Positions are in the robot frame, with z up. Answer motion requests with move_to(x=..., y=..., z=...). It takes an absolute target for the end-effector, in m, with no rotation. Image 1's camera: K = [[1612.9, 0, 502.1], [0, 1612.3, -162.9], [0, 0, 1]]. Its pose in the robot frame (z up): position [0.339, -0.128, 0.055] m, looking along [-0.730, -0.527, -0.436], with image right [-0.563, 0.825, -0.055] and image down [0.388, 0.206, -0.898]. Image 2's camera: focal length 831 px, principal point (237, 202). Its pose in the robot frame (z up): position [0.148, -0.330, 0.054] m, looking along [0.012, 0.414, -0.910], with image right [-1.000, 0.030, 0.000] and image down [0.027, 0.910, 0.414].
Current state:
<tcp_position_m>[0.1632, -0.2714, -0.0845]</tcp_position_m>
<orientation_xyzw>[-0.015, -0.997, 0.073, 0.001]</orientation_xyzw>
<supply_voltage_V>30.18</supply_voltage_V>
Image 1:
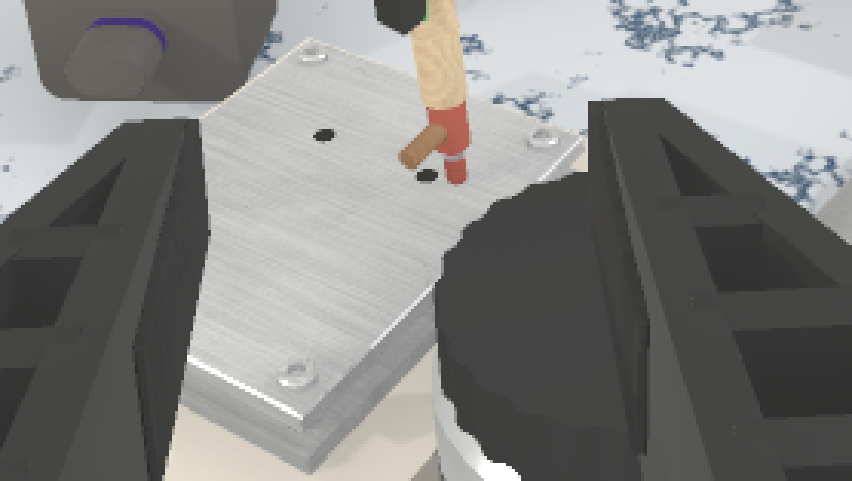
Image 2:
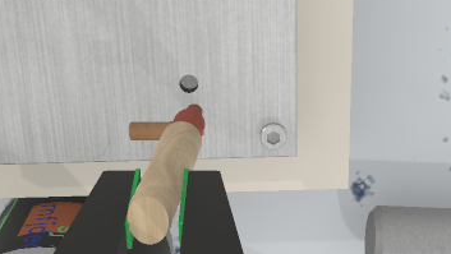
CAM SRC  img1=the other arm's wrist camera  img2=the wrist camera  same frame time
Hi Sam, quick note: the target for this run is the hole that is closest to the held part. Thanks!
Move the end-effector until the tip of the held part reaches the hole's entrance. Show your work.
Now at [0.1632, -0.2714, -0.0845]
Move by [0.0010, -0.0061, -0.0012]
x: 0.1632 + 0.0010 = 0.1642
y: -0.2714 - 0.0061 = -0.2775
z: -0.0845 - 0.0012 = -0.0857
Final answer: move_to(x=0.1642, y=-0.2775, z=-0.0857)
